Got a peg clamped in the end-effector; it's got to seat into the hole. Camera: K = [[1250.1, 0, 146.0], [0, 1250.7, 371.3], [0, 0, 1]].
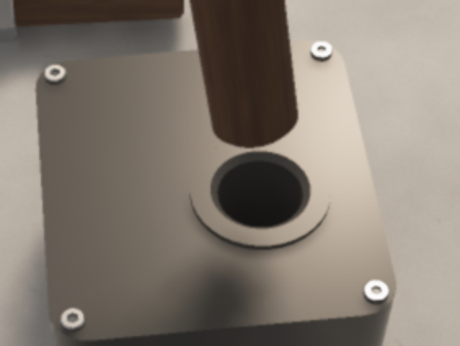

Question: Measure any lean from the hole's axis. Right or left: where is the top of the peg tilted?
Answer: left

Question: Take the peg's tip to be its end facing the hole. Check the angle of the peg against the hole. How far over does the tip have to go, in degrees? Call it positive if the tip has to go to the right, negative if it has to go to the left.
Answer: -10°

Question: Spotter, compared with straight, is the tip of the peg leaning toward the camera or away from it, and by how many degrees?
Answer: Toward the camera, 11°

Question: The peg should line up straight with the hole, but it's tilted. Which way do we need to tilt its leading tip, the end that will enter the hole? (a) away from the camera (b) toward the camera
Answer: a

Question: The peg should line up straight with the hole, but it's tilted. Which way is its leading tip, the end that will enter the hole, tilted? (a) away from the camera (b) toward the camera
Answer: b

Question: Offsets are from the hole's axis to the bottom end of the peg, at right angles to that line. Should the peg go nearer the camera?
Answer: No

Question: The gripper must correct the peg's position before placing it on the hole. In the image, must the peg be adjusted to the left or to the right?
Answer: To the right

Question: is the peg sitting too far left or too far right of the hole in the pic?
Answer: too far left
